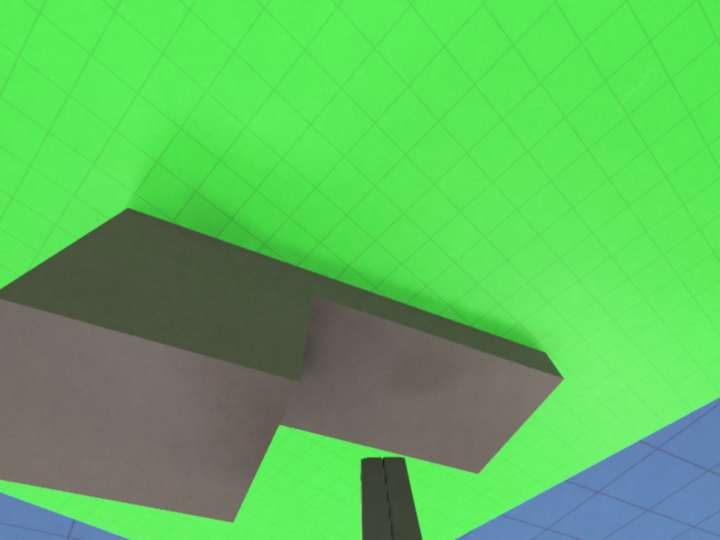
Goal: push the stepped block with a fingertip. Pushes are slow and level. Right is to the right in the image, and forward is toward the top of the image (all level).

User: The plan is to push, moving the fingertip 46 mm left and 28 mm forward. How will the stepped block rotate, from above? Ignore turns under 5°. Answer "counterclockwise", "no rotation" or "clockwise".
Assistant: no rotation

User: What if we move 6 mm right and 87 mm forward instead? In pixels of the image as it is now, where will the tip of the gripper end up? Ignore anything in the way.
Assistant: (423, 186)

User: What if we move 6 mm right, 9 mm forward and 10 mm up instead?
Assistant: (408, 477)

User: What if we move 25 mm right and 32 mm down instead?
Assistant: (438, 384)

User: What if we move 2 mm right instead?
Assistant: (388, 464)

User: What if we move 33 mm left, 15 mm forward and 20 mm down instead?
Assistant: (280, 382)

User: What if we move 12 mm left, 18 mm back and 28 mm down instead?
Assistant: (343, 428)

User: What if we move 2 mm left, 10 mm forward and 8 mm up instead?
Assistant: (378, 470)
